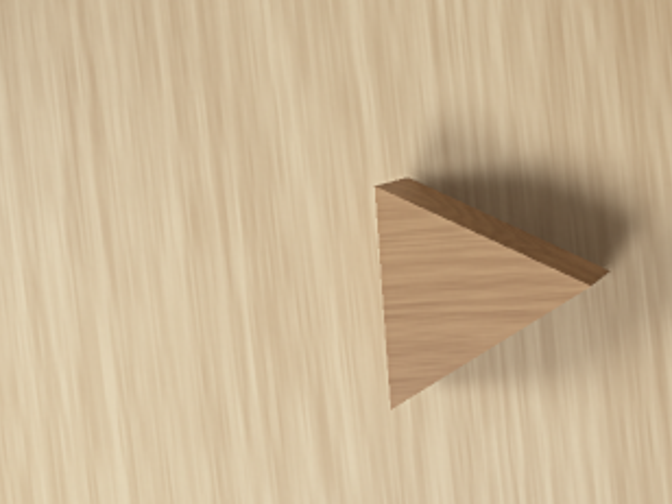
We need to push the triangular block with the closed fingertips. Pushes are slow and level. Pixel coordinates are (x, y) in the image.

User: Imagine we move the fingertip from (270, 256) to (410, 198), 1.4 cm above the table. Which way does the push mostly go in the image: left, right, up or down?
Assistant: right

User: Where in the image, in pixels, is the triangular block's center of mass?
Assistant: (466, 286)

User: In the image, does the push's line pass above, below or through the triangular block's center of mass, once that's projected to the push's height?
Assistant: Above it

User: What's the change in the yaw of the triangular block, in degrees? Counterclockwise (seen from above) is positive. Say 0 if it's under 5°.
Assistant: -28
